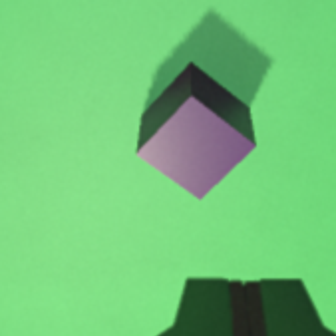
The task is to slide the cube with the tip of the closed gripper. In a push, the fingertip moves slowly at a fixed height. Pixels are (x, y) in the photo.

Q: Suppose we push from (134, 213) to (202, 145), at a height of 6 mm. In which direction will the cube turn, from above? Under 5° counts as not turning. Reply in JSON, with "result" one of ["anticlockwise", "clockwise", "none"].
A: {"result": "anticlockwise"}
